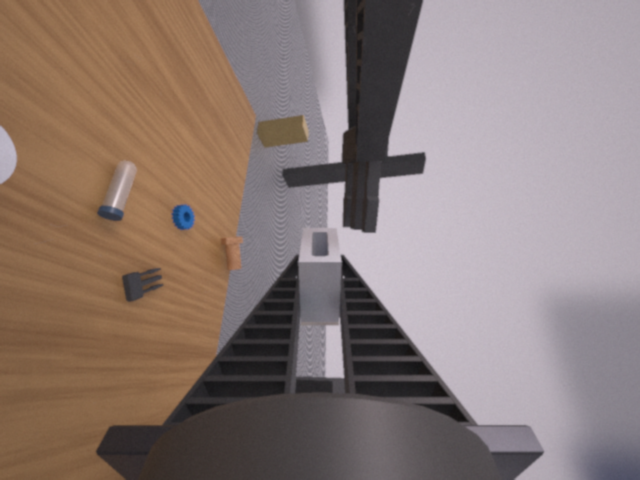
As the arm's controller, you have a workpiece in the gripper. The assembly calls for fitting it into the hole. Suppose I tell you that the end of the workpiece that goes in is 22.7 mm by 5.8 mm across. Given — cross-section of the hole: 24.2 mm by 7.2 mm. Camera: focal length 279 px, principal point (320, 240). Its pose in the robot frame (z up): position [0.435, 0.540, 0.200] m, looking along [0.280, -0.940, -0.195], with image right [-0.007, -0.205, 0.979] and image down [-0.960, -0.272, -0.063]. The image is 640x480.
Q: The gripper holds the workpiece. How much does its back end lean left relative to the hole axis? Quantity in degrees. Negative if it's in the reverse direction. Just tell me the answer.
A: -1.3

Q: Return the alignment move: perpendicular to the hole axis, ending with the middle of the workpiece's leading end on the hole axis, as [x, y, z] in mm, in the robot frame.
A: [-0.8, 4.4, -15.9]

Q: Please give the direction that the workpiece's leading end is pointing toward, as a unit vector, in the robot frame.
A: [-0.91, -0.40, -0.13]

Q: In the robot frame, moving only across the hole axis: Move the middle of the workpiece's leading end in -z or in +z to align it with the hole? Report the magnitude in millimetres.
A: 15.9 mm -z

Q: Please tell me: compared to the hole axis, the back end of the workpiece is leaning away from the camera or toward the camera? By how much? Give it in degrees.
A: 17.0° away

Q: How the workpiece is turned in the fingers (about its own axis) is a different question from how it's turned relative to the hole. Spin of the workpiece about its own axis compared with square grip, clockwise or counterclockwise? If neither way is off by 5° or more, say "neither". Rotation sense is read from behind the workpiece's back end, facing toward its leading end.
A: Counterclockwise

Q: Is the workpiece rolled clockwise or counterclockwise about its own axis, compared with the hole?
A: Counterclockwise

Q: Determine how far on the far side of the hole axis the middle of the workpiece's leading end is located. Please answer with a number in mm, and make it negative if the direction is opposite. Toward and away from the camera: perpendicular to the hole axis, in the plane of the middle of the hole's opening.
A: +2.7
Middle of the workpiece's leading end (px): (358, 229)
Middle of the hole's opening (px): (319, 242)
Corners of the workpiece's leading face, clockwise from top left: (341, 227), (353, 227), (376, 232), (363, 232)
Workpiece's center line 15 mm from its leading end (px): (360, 194)
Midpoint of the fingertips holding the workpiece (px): (363, 149)
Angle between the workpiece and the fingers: 24.3°
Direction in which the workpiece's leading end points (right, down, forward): [-0.04, 0.99, 0.15]
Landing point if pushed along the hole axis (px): (357, 241)
